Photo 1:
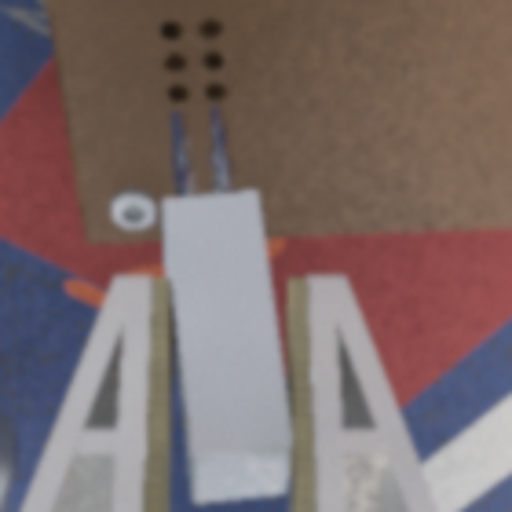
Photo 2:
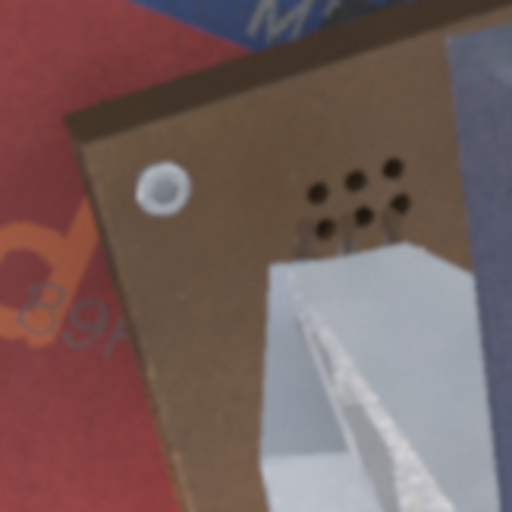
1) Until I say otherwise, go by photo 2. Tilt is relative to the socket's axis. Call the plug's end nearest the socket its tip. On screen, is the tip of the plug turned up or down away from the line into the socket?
up
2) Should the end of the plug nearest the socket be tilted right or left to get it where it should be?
left
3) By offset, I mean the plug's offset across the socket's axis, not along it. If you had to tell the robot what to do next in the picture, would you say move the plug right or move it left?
I'd say move it right.
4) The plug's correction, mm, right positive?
3.2 mm
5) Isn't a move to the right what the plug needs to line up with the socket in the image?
Yes
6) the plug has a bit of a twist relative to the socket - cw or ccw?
cw
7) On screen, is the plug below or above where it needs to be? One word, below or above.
below
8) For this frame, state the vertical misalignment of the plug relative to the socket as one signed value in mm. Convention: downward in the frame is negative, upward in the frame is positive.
-1.1 mm
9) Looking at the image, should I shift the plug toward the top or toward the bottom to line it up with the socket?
Shift it toward the top of the image.
